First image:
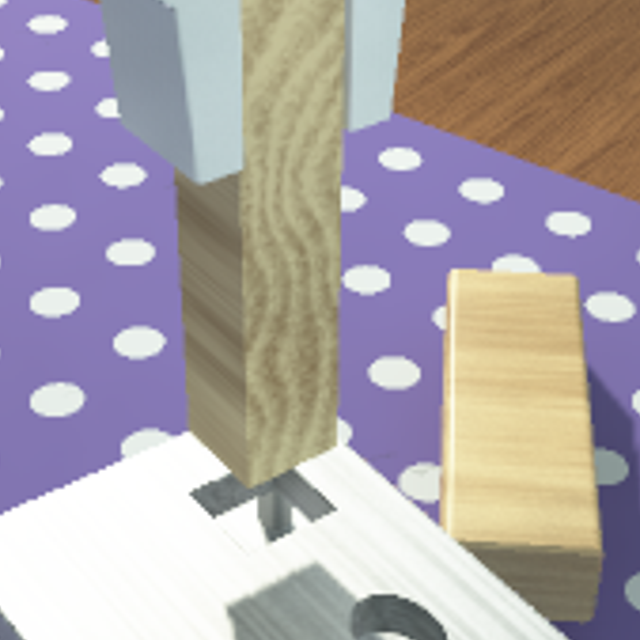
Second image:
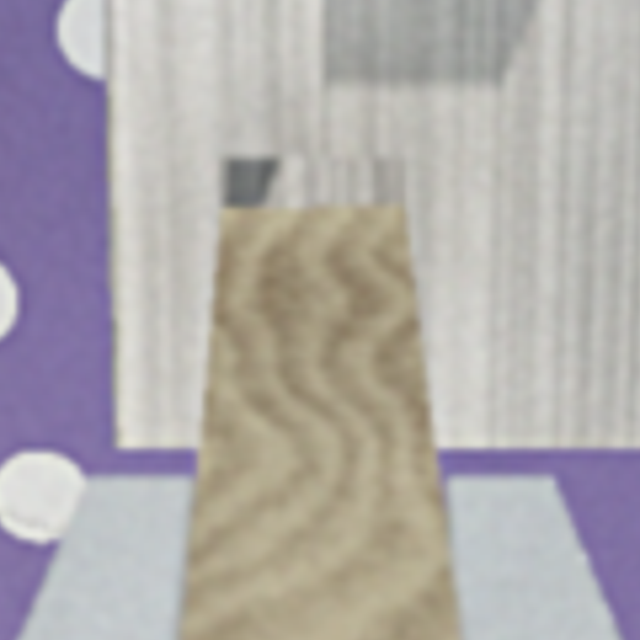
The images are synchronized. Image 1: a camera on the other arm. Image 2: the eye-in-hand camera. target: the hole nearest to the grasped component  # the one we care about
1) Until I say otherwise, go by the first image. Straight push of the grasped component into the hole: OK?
Yes. It's lined up and straight, so slide it straight in.
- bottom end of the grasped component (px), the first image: [262, 439]
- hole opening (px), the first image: [262, 500]
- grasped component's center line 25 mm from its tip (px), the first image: [259, 274]
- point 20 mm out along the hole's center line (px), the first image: [260, 378]
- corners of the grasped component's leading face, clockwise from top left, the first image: [188, 431], [275, 392], [337, 446], [248, 489]
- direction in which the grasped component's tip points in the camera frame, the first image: [-0.03, 0.81, 0.59]
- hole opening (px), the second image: [314, 243]
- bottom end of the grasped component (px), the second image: [313, 292]
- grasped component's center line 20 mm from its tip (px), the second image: [315, 410]
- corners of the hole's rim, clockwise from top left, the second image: [224, 159], [403, 159], [402, 325], [226, 325]
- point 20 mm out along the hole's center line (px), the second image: [313, 347]
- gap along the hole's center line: 10.4 mm
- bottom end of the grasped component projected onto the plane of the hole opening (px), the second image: [313, 241]
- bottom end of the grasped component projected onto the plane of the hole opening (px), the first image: [263, 501]
